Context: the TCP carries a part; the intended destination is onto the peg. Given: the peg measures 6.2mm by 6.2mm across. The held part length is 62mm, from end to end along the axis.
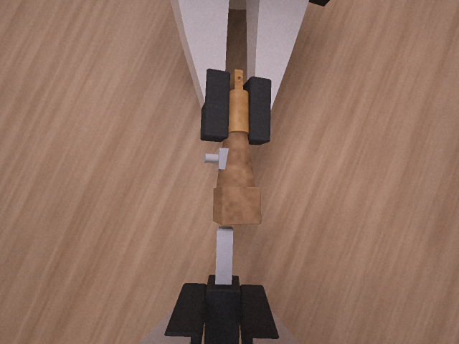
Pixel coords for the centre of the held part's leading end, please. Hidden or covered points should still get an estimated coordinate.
(235, 222)

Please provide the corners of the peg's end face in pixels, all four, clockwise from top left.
(218, 226), (231, 226), (231, 229), (218, 229)

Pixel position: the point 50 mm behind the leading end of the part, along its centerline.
(235, 101)

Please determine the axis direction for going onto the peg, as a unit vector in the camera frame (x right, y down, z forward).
[-0.03, 1.00, -0.05]

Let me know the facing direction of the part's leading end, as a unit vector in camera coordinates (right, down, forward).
[0.00, 0.99, -0.13]

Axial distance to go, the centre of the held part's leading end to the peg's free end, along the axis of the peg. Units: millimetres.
2 mm

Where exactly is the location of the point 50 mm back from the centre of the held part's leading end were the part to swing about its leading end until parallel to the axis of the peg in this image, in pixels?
(239, 96)

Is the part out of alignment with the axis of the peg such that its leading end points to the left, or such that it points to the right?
right

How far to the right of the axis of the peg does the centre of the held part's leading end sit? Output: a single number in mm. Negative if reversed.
4

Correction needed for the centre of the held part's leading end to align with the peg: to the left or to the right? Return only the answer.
left

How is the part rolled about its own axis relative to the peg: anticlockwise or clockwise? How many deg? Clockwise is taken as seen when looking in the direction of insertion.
anticlockwise, 16.0°

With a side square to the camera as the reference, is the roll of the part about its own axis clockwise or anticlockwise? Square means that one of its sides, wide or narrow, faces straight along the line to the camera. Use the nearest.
anticlockwise

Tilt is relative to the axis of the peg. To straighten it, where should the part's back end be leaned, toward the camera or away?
It should be leaned toward the camera.

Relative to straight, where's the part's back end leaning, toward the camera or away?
It's leaning away from the camera.

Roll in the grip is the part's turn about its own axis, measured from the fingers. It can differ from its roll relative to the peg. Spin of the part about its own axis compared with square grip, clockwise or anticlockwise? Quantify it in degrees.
anticlockwise, 0.1°

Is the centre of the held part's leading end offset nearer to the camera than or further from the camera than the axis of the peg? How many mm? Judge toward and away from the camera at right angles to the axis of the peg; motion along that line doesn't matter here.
nearer, 1 mm
